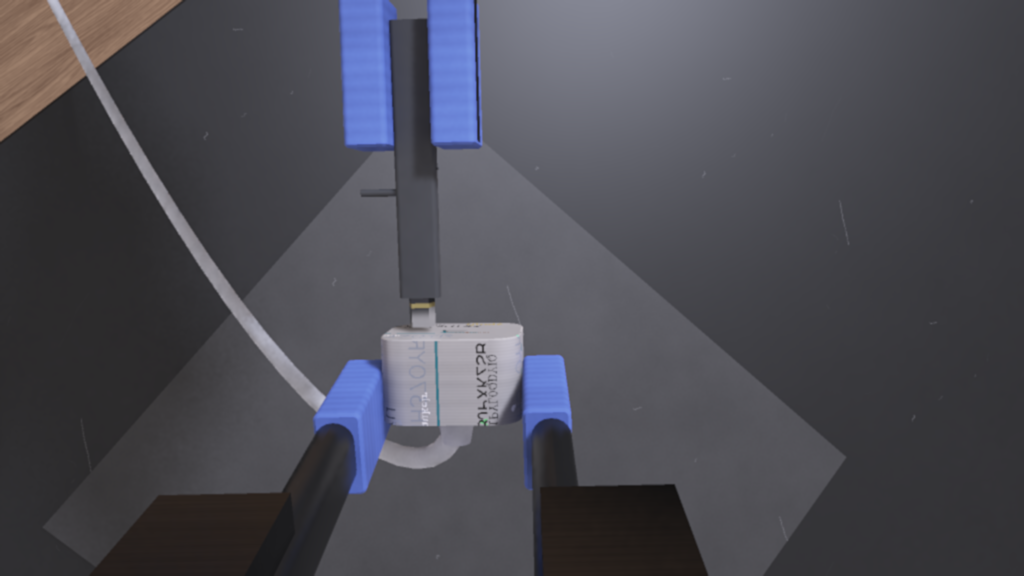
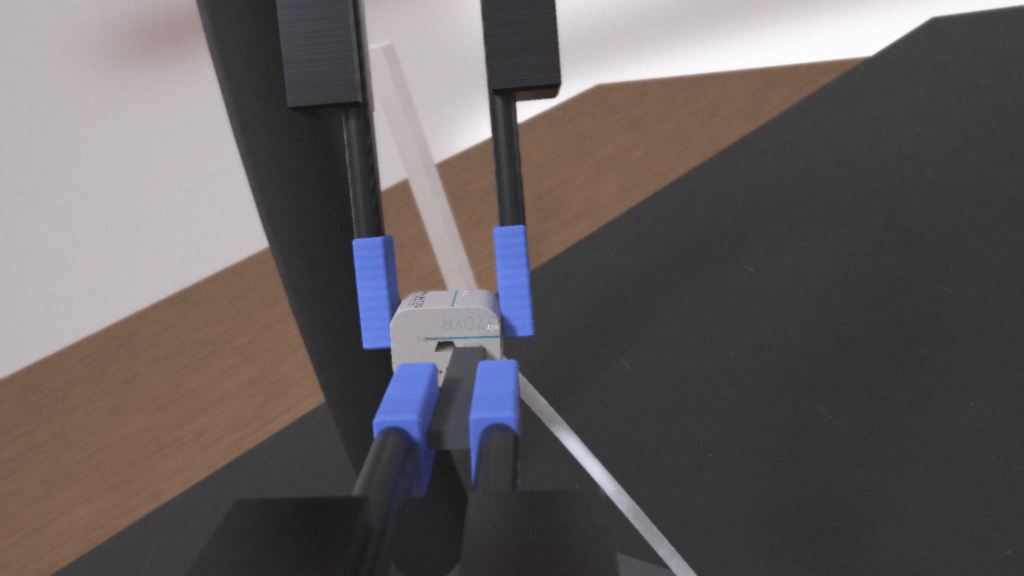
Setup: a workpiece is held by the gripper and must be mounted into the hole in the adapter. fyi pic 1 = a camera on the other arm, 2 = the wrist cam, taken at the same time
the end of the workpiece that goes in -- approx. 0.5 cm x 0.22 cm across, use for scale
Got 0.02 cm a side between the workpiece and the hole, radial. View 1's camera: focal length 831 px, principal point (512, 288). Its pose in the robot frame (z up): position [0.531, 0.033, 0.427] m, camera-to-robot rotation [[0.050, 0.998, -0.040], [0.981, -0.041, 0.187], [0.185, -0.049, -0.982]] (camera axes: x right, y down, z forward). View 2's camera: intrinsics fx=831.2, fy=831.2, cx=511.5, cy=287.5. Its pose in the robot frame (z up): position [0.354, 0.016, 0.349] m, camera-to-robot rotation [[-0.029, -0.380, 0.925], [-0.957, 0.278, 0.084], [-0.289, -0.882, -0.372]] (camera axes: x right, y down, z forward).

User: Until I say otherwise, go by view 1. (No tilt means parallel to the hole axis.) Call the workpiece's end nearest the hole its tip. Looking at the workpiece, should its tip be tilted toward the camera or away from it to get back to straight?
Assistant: toward

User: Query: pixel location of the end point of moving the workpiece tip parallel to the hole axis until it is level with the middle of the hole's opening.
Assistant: (422, 331)

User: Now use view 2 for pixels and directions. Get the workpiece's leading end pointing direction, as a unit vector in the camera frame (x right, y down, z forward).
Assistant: [0.02, -0.21, 0.98]

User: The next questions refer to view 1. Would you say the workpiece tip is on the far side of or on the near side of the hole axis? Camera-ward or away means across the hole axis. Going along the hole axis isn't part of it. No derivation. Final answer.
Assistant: Far side

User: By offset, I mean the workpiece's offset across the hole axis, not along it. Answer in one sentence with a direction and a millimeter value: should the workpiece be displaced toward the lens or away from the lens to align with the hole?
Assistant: It should be displaced 1.1 mm toward the lens.

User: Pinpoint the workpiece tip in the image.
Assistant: (421, 326)

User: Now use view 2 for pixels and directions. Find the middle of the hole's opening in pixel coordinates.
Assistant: (445, 346)

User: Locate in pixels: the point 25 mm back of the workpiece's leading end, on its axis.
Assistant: (463, 380)

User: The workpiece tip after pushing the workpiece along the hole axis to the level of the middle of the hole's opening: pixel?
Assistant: (471, 345)

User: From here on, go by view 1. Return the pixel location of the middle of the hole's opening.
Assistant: (453, 331)

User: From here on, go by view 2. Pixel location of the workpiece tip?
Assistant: (471, 347)

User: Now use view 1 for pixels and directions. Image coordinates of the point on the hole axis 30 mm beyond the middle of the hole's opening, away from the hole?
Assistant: (449, 174)

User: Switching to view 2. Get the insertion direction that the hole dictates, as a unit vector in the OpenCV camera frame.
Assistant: [0.01, -0.25, 0.97]

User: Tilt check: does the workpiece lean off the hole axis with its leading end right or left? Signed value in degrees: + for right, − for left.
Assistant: 1
